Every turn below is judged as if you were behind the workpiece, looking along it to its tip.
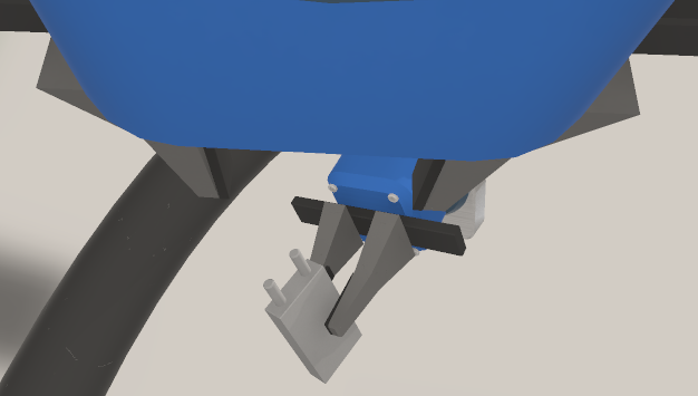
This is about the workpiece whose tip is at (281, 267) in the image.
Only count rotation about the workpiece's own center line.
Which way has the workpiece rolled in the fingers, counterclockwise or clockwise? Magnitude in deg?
counterclockwise, 10°
